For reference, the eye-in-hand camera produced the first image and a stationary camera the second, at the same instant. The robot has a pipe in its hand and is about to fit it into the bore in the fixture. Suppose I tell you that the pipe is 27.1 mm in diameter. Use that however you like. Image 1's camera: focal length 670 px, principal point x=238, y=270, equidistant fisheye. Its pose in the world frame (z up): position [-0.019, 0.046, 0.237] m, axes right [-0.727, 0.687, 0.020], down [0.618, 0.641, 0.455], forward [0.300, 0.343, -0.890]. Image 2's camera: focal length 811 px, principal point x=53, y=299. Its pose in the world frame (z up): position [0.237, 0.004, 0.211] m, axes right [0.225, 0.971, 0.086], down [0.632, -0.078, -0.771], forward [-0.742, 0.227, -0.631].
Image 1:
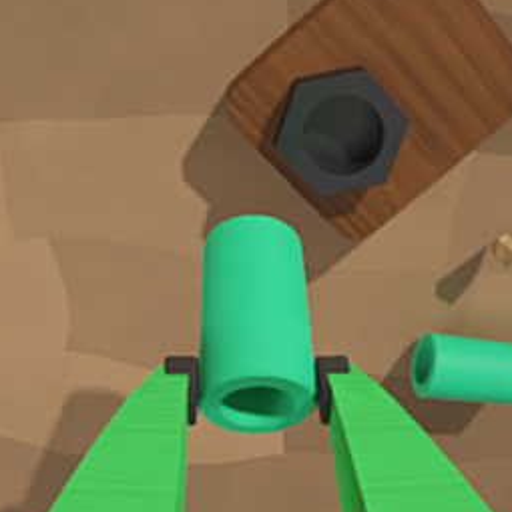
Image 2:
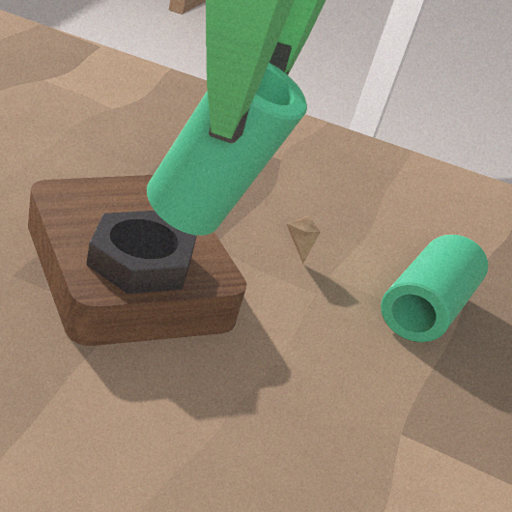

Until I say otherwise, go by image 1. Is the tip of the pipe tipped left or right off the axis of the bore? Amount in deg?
6° right
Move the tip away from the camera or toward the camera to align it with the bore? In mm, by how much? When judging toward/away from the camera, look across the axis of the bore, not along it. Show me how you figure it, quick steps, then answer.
Image 1: tip at x=251, y=252, bore at x=343, y=135
Image 2: tip at x=183, y=204, bore at x=144, y=238
Let g be the gap along the axis, d the offset away from image 1's camera, and s the offset to the right in image 1
s ≈ -36.0 mm
In image 1 it looks 14.1 mm out along the axis: 0.32 g + 0.92 d + 0.25 s = 14.1
In image 2 it looks 13.3 mm out along the axis: 0.83 g - 0.01 d + 0.56 s = 13.3
Solving: g = 40.4 mm, d = 11.0 mm
=> 11.0 mm toward
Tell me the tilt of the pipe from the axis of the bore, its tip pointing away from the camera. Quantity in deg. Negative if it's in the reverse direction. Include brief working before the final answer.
If it were straight, the pipe would be seen about 26° from end-on
It's seen about 45° from end-on
Its rear end leans 45 - 26 = 19° away from the camera, so its tip points toward the camera
=> -19
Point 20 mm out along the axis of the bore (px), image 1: x=354, y=154
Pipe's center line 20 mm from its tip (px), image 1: x=254, y=308
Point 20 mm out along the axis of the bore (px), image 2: x=152, y=195
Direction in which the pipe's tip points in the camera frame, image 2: [-0.36, 0.60, 0.71]
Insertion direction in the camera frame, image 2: [-0.09, 0.77, 0.63]
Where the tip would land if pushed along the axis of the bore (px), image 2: x=162, y=299
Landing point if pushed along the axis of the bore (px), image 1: x=247, y=199
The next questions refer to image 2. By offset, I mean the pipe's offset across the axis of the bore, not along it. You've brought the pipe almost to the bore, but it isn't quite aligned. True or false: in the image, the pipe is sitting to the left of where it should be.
False
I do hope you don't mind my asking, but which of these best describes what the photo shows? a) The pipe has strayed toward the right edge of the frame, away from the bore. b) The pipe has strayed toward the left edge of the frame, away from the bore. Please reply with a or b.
a
